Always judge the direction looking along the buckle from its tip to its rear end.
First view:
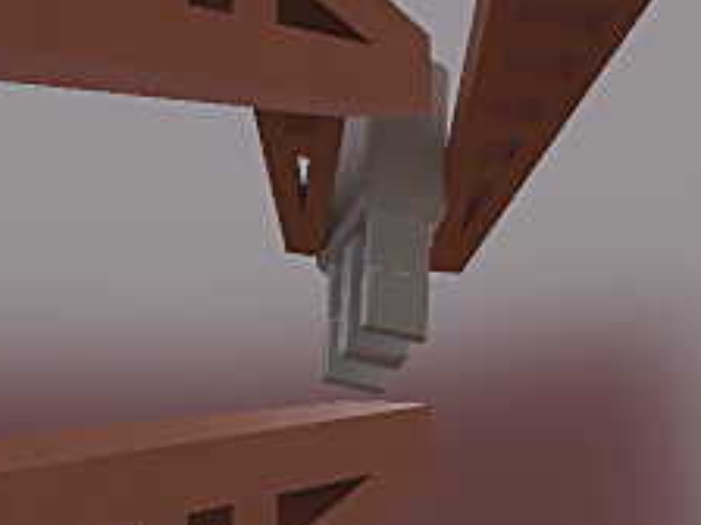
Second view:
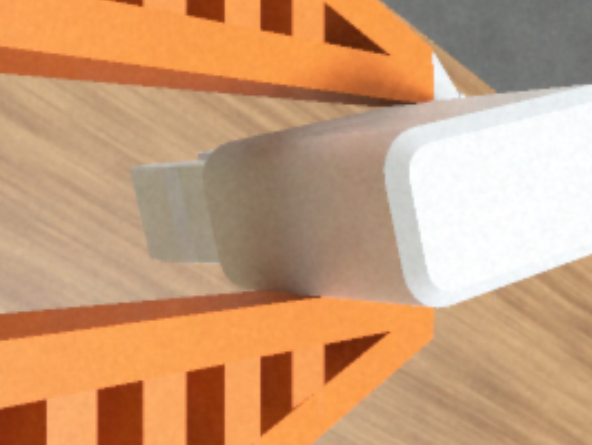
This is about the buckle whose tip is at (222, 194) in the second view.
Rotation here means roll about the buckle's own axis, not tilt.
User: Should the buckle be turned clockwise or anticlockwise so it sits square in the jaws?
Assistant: anticlockwise
